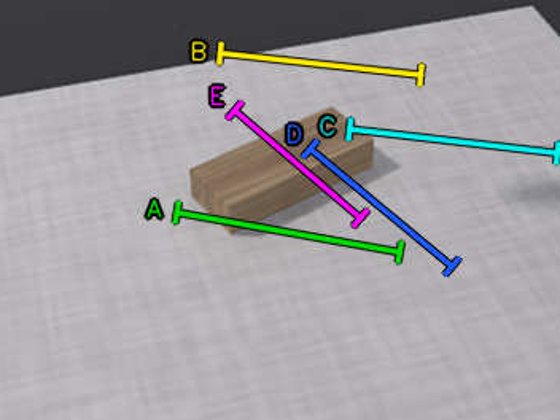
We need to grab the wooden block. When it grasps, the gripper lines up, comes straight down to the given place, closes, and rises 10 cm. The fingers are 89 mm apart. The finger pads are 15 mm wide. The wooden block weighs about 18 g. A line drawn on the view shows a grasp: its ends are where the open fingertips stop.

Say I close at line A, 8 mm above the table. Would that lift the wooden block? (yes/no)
no
